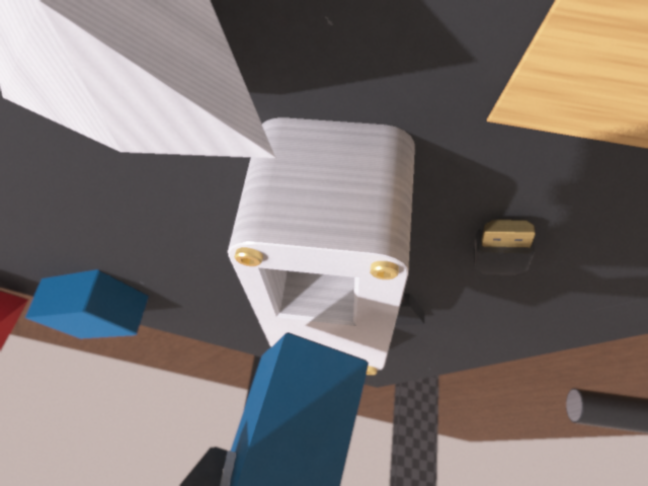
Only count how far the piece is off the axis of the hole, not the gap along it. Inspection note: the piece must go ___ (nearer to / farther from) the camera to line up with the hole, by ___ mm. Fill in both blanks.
Nearer to, 4.6 mm
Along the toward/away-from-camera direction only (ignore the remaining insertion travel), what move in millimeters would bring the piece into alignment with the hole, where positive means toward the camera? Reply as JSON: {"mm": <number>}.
{"mm": 4.6}
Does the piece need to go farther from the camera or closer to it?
Closer to the camera, by 4.6 mm.
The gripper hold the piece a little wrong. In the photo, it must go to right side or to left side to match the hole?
Left side
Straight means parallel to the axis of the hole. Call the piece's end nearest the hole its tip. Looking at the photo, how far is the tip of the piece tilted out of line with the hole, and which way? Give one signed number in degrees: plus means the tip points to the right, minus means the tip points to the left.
8°
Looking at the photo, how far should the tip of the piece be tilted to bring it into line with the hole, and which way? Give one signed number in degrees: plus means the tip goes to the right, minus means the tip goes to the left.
-8°
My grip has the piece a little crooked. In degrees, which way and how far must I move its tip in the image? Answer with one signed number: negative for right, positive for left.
8°
